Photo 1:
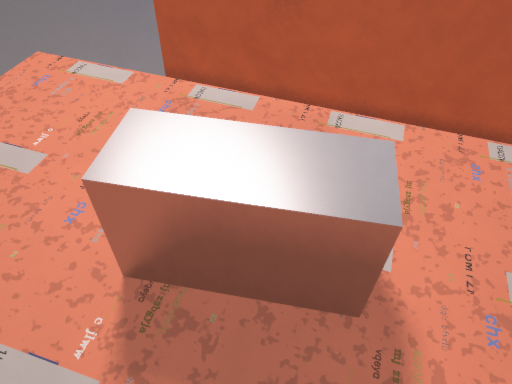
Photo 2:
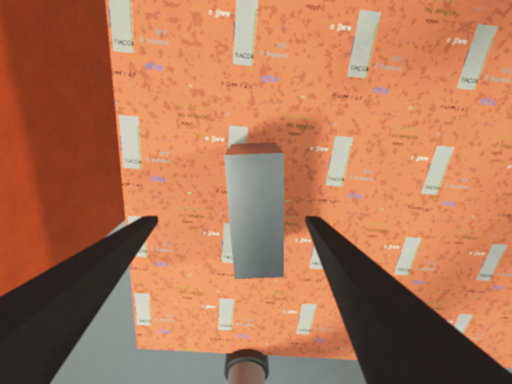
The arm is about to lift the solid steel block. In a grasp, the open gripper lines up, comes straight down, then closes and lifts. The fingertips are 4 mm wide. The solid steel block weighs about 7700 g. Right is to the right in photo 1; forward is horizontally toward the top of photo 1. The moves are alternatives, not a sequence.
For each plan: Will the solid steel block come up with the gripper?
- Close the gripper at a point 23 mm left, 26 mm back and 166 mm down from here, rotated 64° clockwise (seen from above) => No.
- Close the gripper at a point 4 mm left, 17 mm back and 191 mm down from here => No.
